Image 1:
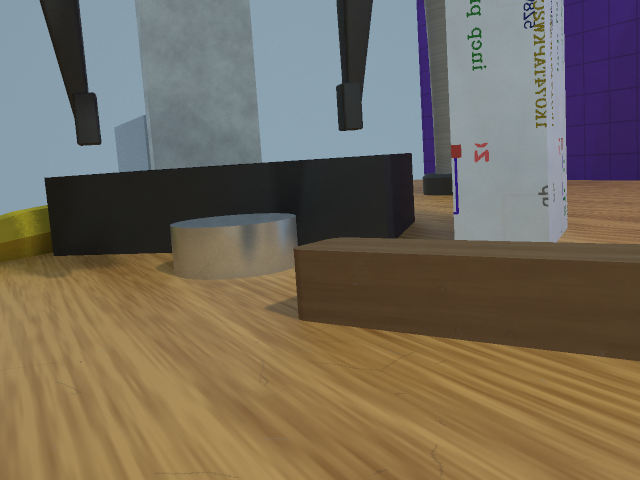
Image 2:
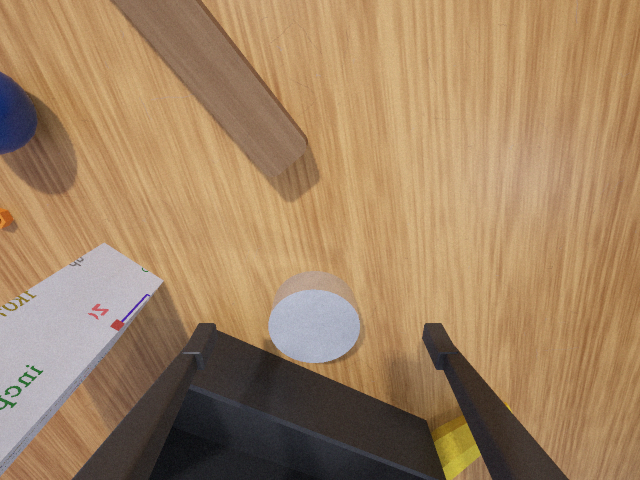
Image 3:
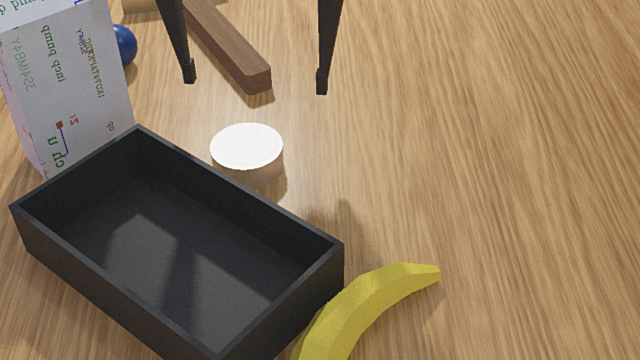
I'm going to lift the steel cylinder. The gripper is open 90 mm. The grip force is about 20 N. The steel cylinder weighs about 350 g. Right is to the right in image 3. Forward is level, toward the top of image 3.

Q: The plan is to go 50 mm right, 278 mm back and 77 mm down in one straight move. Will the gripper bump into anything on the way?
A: Yes
